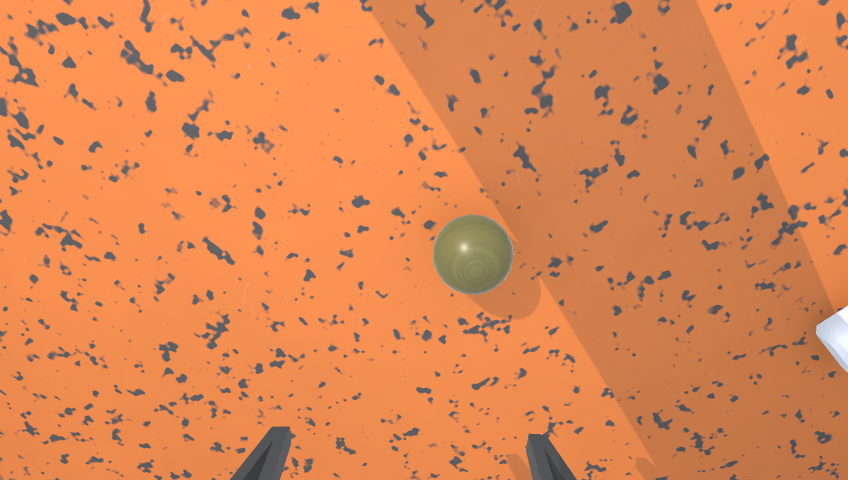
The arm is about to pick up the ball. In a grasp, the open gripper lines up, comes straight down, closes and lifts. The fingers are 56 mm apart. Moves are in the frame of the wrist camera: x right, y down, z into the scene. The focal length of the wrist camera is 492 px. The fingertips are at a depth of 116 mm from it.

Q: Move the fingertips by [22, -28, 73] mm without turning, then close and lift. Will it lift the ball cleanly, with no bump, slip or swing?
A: No.

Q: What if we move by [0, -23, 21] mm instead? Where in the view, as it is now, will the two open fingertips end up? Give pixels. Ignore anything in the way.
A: [310, 323] and [511, 329]

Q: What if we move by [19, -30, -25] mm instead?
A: [357, 325] and [659, 335]
